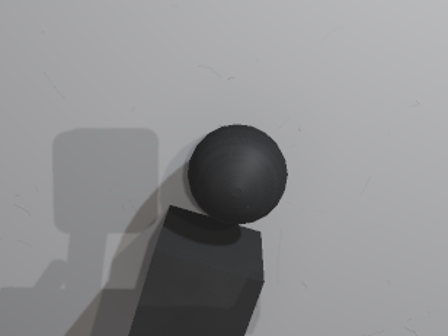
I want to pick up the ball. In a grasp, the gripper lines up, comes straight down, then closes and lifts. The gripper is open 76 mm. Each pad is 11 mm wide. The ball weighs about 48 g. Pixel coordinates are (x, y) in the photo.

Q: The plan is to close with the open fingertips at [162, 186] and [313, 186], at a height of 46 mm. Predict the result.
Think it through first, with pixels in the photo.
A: Way in: clear.
The fingers overlap it by 7 mm from their tips.
They meet a corner or a slope.
That's too steep for friction to hold.
Answer: It slips out of the fingers as they lift.
